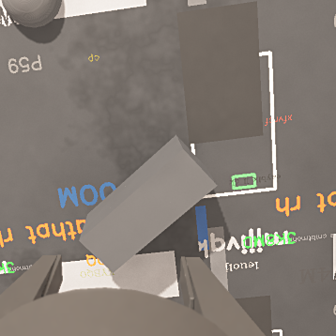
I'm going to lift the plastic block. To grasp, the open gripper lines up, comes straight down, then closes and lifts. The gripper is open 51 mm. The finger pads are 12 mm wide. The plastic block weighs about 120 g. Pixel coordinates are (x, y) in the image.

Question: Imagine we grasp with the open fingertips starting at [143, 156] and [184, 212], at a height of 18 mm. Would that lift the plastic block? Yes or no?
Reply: Yes
